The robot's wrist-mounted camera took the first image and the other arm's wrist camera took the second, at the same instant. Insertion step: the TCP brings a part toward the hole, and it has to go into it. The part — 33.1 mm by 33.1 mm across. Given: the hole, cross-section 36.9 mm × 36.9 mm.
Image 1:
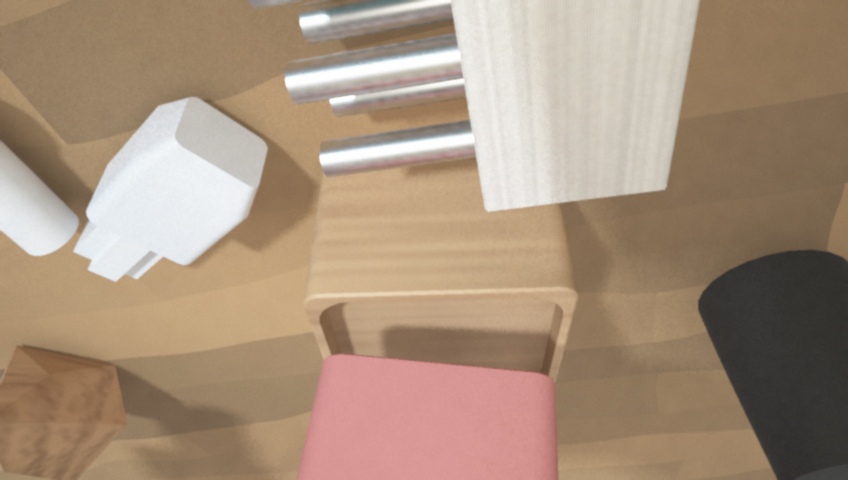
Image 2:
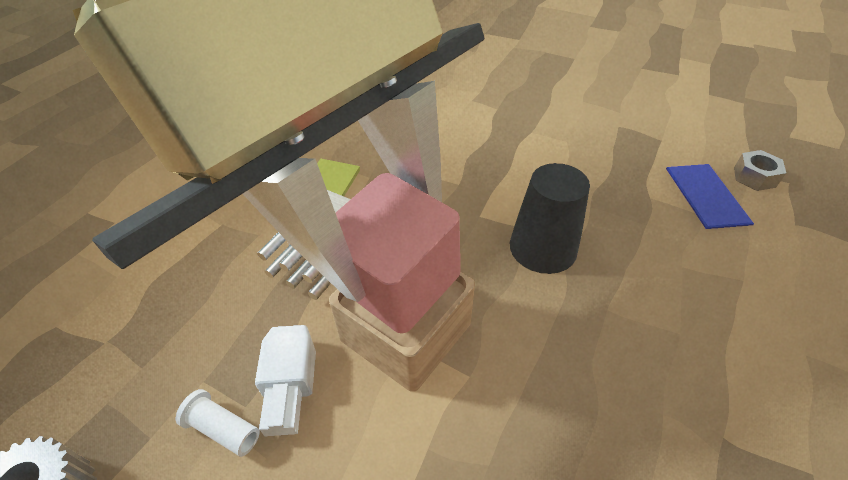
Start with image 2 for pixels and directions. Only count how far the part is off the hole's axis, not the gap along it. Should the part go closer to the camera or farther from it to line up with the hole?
Farther
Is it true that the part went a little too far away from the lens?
No
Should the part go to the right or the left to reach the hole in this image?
The right
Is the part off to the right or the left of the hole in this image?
The left
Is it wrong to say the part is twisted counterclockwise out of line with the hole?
Yes
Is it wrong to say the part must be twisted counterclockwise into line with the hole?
No
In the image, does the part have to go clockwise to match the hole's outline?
No.
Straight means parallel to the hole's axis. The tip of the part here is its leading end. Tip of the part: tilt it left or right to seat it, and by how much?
Left by 4°
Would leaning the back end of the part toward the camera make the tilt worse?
Yes
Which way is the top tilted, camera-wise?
Toward the camera.
